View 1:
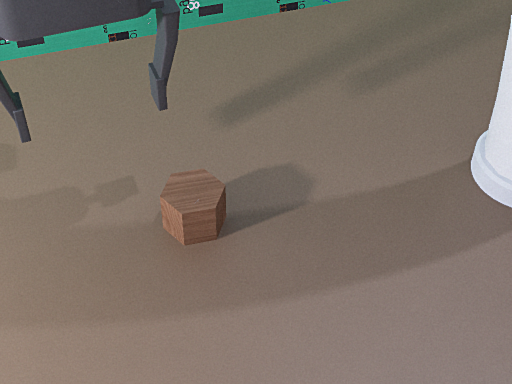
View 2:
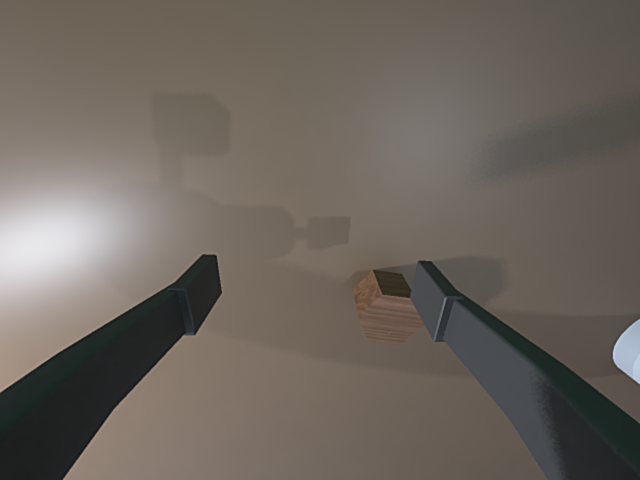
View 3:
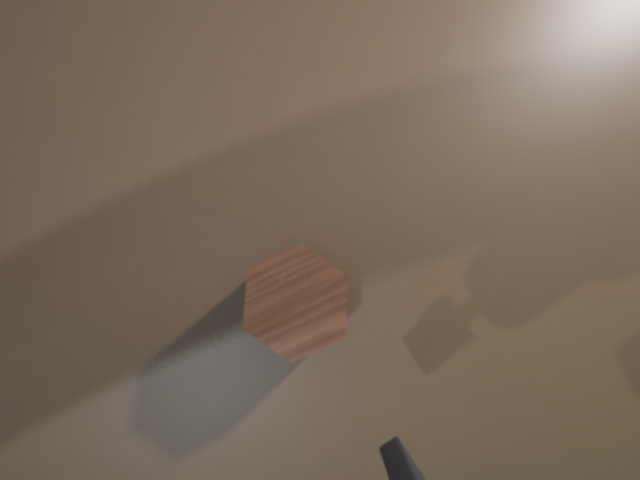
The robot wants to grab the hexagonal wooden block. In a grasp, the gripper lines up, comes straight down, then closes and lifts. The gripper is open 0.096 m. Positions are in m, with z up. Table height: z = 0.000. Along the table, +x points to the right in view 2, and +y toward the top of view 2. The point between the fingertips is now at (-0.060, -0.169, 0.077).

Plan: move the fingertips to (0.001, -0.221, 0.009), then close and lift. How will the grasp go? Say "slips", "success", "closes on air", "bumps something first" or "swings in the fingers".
success

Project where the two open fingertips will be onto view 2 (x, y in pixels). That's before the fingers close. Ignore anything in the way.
(334, 286) and (449, 289)

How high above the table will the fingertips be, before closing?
0.009 m
